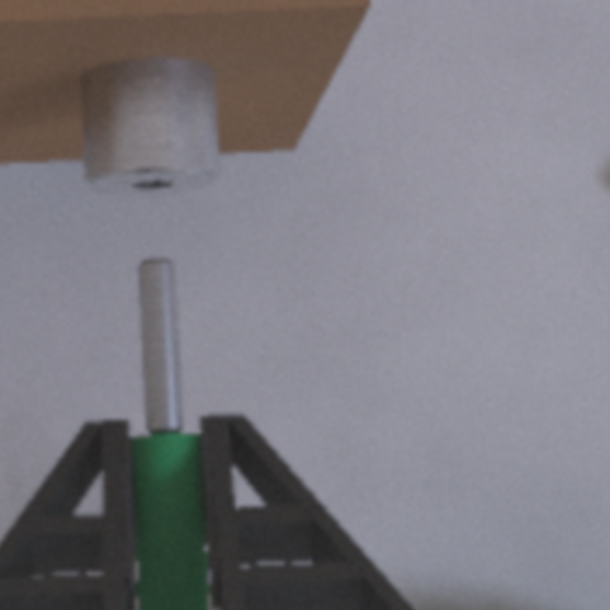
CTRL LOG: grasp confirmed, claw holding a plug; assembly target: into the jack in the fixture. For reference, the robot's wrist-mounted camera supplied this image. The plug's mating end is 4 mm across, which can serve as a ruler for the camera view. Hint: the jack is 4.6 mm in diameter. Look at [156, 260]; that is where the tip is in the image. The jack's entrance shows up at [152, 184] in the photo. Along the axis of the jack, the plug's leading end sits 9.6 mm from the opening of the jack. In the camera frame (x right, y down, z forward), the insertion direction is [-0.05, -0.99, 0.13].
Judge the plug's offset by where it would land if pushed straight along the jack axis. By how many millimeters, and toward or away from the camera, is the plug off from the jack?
9 mm toward the camera.

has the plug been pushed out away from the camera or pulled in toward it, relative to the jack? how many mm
pulled in toward the camera, 9 mm

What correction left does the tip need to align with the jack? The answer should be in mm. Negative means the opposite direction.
0

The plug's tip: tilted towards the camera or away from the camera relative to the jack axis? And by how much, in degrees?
0 degrees

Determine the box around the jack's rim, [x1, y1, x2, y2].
[132, 180, 173, 188]

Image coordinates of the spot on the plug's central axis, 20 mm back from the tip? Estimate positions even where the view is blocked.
[166, 454]

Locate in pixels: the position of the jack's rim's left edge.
[132, 185]

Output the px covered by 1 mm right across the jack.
9.1

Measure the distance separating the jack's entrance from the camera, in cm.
16.2 cm

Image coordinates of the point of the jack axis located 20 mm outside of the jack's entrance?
[162, 365]

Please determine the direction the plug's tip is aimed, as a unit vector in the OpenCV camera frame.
[-0.05, -0.99, 0.13]

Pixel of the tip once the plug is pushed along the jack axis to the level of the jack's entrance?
[151, 169]

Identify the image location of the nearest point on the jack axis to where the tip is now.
[157, 270]
